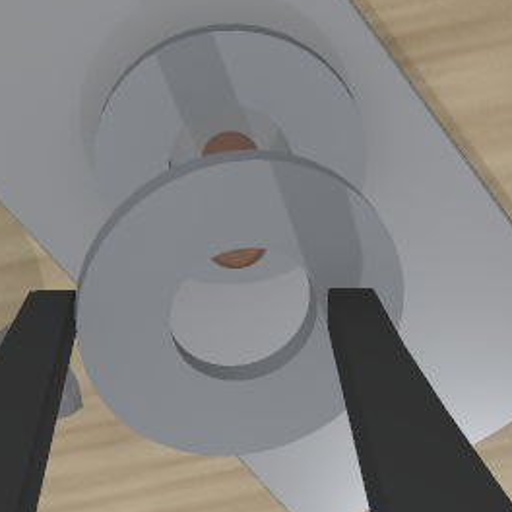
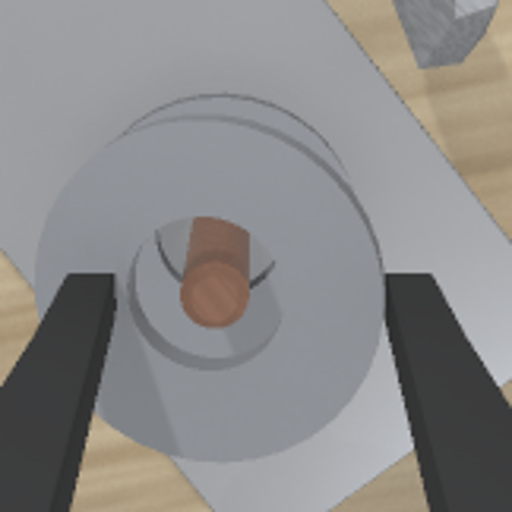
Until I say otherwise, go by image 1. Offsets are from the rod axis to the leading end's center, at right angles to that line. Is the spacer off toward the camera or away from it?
away
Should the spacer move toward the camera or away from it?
toward
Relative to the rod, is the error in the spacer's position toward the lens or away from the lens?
Away from the lens
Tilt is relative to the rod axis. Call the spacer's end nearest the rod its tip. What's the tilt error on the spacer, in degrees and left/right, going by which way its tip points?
10° left
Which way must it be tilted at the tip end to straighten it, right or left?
right
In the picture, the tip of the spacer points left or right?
left
